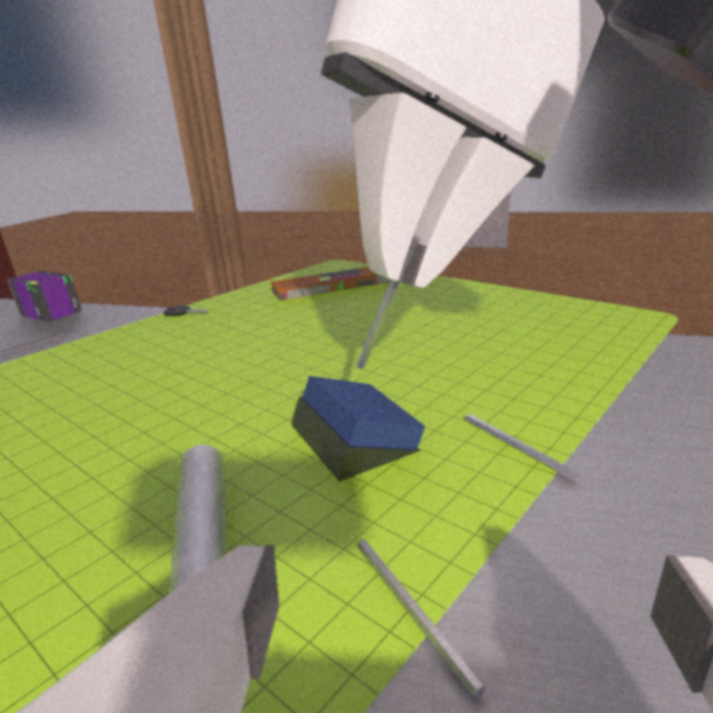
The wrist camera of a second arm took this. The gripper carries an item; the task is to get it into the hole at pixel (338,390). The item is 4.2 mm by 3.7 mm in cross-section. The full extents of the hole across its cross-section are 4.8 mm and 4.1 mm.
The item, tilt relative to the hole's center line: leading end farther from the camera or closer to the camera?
Farther
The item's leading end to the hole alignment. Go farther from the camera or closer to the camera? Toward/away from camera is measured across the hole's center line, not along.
Farther
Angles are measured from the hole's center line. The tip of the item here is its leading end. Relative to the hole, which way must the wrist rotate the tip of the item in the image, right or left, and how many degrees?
Right, 5 degrees
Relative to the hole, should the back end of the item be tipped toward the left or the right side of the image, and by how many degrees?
Toward the left side, 5 degrees
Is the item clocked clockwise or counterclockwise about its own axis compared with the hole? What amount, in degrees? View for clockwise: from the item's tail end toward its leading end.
Can't tell exactly from this view: somewhere between 58 degrees clockwise and 7 degrees counterclockwise. A closer look or another angle would help.
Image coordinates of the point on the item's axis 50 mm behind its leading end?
(402, 267)
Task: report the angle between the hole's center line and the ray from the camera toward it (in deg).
74 degrees
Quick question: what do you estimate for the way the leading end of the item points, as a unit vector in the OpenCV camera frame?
[-0.36, 0.77, 0.52]
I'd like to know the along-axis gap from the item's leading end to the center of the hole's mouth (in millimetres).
15.7 mm
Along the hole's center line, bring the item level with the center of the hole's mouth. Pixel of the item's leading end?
(349, 399)
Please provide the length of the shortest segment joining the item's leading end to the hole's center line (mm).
10.6 mm
